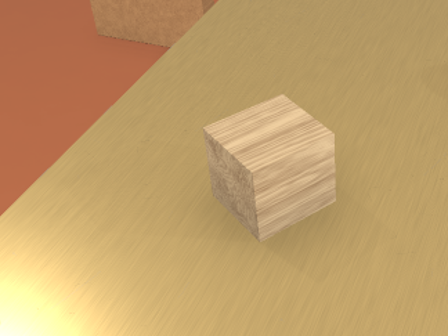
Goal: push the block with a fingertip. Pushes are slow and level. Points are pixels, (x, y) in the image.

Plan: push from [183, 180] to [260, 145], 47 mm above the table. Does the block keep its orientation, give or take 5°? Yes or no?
Yes
